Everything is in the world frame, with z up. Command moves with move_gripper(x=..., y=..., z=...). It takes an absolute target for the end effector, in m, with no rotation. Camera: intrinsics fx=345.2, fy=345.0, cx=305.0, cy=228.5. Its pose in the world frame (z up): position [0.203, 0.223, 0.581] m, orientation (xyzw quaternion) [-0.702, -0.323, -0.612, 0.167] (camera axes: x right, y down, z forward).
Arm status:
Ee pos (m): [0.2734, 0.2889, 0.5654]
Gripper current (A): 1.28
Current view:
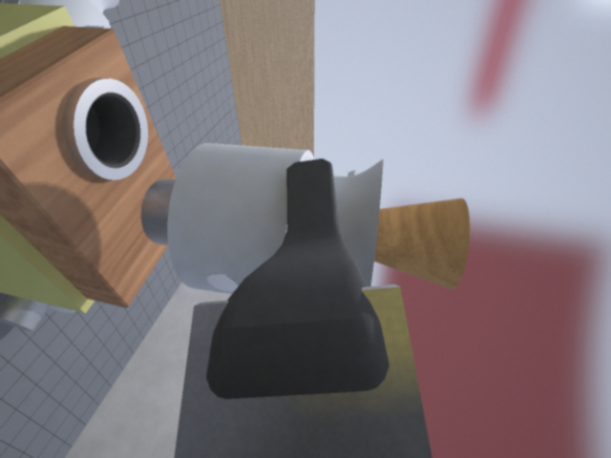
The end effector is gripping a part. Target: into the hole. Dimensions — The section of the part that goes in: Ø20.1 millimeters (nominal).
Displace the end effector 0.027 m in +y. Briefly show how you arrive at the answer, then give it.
Now at [0.2734, 0.2889, 0.5654]
Move by [0.0000, 0.0270, 0.0000]
x: 0.2734 + 0.0000 = 0.2734
y: 0.2889 + 0.0270 = 0.3159
z: 0.5654 + 0.0000 = 0.5654
Final answer: move_gripper(x=0.2734, y=0.3159, z=0.5654)

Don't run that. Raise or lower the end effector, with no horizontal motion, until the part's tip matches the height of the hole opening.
move_gripper(x=0.2734, y=0.2889, z=0.5482)
